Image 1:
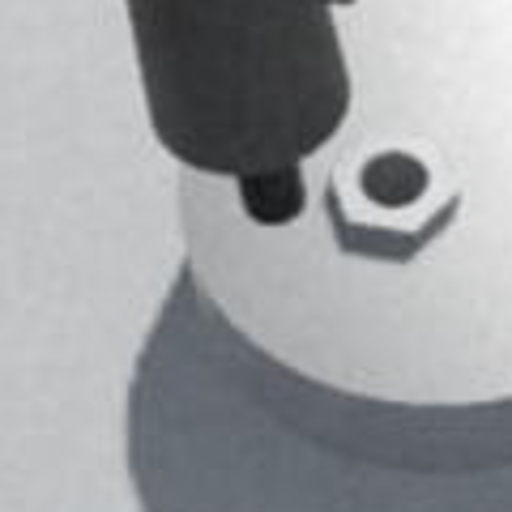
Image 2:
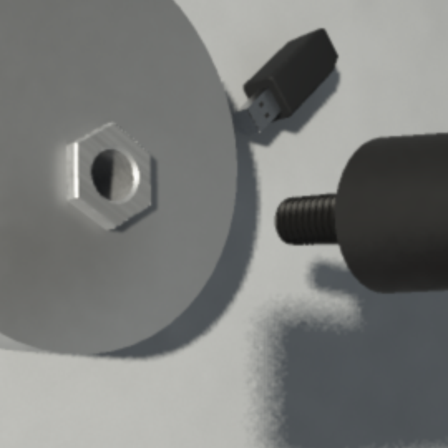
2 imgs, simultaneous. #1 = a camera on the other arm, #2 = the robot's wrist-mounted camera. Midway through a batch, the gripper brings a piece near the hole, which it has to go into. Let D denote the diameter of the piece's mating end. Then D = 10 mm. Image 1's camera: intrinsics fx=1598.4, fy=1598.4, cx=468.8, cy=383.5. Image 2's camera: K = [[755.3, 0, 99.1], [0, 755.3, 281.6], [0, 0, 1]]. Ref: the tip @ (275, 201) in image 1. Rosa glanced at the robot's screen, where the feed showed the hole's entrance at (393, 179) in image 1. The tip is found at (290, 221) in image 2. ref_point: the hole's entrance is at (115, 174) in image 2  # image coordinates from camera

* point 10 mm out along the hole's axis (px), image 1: (391, 142)
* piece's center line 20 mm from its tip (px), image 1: (253, 111)
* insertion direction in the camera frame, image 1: [-0.01, 0.49, 0.87]
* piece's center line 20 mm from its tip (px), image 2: (373, 216)
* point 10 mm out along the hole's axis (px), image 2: (143, 166)
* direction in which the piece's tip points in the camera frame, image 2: [-0.54, -0.02, 0.84]
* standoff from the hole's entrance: 25 mm
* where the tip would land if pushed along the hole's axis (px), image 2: (206, 233)
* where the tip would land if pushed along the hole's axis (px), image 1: (289, 293)
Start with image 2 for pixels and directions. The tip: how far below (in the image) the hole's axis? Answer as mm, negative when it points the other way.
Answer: 17
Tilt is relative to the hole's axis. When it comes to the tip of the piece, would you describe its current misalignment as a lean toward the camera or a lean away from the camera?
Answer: Away
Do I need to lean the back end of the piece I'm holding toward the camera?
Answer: No.
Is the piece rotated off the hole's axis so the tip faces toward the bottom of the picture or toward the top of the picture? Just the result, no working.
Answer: up
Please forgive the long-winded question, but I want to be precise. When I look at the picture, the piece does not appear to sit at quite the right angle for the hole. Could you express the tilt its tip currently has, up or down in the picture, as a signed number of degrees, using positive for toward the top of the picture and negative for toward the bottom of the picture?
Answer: +3.3°
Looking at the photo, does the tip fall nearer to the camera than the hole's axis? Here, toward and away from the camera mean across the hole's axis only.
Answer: no
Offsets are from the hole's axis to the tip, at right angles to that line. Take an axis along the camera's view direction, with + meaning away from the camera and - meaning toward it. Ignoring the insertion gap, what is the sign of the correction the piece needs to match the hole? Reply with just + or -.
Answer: -
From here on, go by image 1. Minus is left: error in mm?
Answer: -19 mm
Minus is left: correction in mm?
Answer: 19 mm
